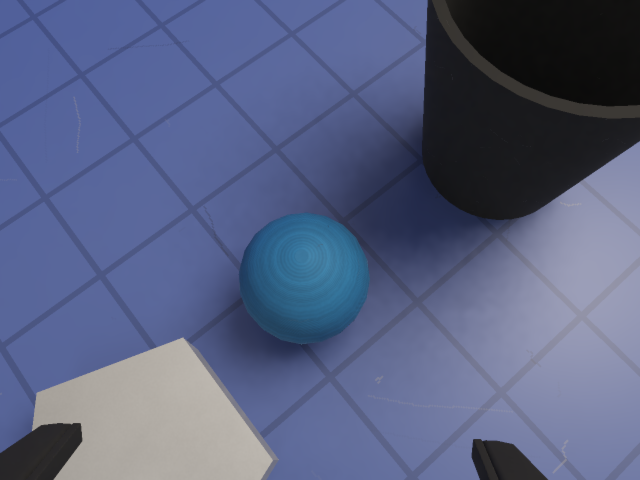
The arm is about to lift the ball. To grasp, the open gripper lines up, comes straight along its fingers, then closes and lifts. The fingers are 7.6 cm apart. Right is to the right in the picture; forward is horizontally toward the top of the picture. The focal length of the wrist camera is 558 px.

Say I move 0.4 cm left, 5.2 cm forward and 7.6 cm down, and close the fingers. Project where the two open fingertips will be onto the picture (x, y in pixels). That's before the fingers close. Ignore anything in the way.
(181, 285) and (394, 292)

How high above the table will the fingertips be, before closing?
1.8 cm

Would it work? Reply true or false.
true
